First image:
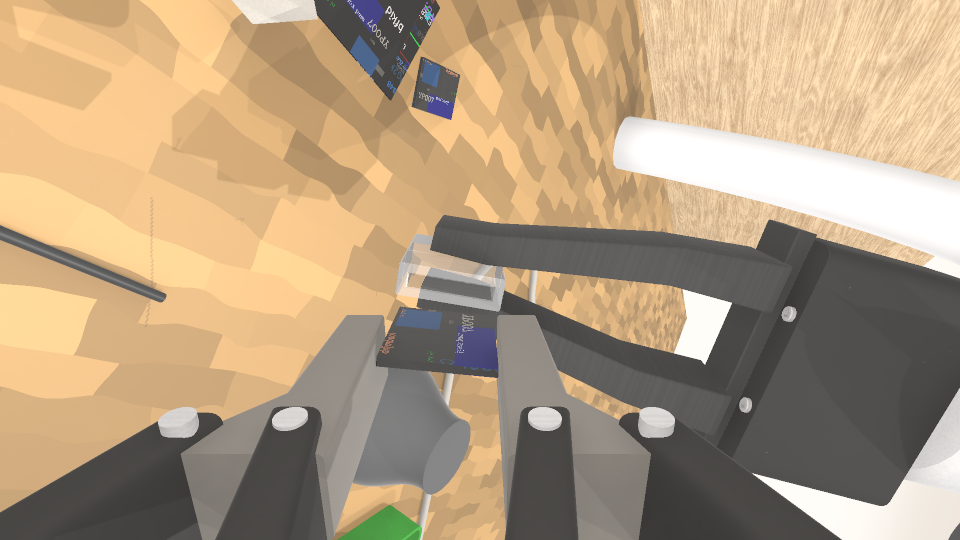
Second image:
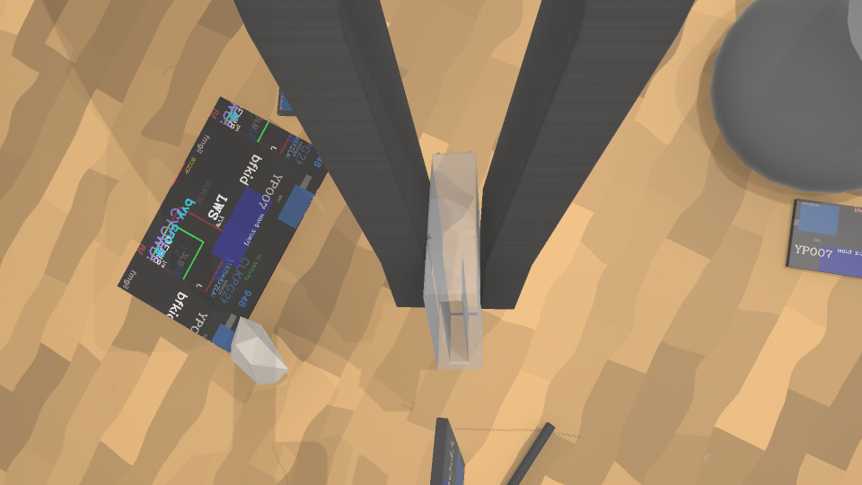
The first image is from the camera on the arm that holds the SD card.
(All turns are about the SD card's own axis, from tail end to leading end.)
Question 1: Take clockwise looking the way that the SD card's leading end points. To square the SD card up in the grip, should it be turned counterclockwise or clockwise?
Counterclockwise

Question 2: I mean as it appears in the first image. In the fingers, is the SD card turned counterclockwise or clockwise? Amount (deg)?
Clockwise, 6.3°

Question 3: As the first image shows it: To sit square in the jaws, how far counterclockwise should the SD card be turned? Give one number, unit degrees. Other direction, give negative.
6.3

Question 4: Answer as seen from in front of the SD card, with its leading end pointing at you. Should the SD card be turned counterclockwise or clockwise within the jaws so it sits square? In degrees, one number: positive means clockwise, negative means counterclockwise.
6.3
